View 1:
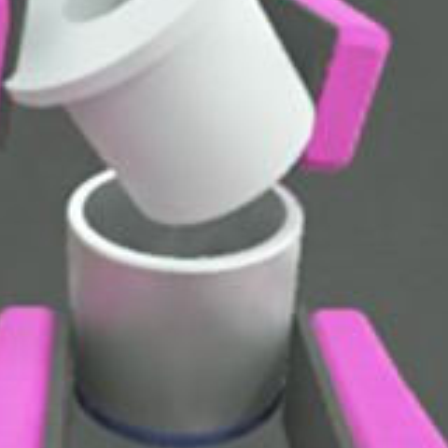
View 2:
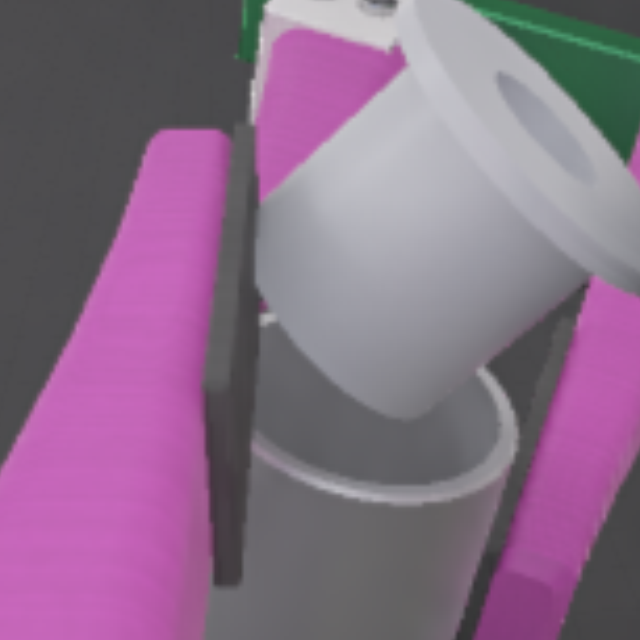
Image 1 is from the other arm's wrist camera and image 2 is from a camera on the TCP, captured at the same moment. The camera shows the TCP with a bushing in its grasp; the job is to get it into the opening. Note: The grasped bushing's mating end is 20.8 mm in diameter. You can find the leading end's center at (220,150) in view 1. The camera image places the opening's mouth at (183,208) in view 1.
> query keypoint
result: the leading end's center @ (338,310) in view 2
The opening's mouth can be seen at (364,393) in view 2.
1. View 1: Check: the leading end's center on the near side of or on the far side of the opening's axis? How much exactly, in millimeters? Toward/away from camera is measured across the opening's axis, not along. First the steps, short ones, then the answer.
View 1: leading end at (220,150), opening at (183,208)
View 2: leading end at (338,310), opening at (364,393)
Let g be the gap along the axis, d the offset away from view 1's camera, and s the offset to the right in view 1
s ≈ 3.6 mm
In view 1 it looks 6.2 mm out along the axis: 0.89 g + 0.46 d - 0.01 s = 6.2
In view 2 it looks 5.7 mm out along the axis: 0.82 g - 0.55 d + 0.12 s = 5.7
Solving: g = 6.8 mm, d = 0.5 mm
Final answer: Far side, 0.5 mm
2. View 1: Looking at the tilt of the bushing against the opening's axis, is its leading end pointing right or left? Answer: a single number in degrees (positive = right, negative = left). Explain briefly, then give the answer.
Leading end at (220,150)
10 mm back along its center line: (174,79)
If it were straight, that would be at (225,57)
The difference has a component of 49.8 px left
At about 10.08 px/mm, that's 49.8 / 10.08 = 4.9 mm
Its rear end leans asin(4.9 / 10) = 29° that way, so its leading end points right
Final answer: +29
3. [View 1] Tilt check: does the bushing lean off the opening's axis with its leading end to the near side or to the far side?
Far side
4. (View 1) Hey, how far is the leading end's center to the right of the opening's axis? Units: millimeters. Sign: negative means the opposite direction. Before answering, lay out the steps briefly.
Leading end at (220,150), opening at (183,208)
Gap along the axis ≈ 6.7 mm
Pushed straight in, it lands at (217,207)
Its miss has a component of 33.5 px right
Scale that way ≈ 9.25 px/mm
Offset = 33.5 / 9.25 = 3.6 mm
Final answer: +3.6
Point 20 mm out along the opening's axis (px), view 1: (190,25)
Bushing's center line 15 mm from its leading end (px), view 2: (477,189)
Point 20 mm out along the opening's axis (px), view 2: (422,177)
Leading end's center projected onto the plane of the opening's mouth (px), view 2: (321,378)
